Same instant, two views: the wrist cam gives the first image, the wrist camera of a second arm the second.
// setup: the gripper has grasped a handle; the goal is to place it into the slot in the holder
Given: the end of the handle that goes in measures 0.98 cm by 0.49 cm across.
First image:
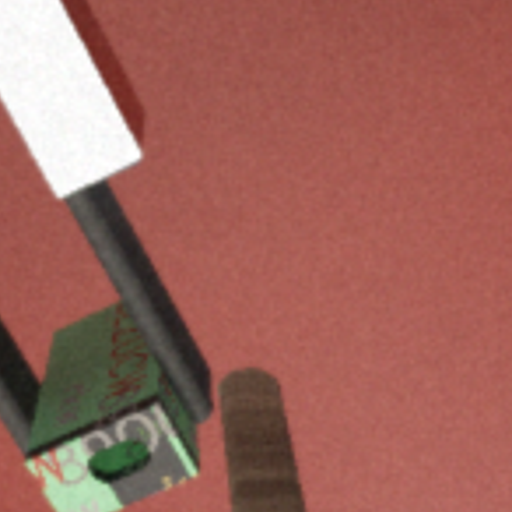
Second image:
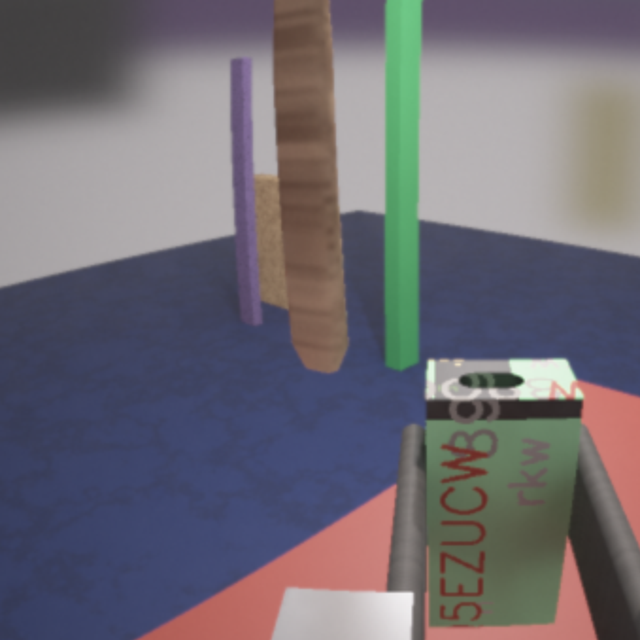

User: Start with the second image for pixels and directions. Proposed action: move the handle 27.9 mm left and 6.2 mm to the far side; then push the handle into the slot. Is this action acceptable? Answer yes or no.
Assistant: No. That move goes the wrong way. Roll the handle 26° counterclockwise, as seen from its tail end. Move the handle 27.9 mm right and 6.2 mm to the far side. Then guide it straight in.
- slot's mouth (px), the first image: [118, 461]
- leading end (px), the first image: [246, 376]
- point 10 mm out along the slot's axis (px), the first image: [116, 493]
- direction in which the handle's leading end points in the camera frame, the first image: [-0.06, -0.44, 0.90]
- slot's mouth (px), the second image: [491, 380]
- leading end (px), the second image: [322, 367]
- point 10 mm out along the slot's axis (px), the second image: [493, 325]
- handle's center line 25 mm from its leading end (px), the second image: [309, 209]
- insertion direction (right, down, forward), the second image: [-0.01, 0.96, 0.29]
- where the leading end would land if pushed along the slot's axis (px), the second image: [324, 399]
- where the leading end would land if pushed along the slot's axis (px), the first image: [245, 360]
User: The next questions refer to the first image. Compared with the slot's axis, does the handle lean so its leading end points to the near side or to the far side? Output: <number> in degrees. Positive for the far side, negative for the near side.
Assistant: 1
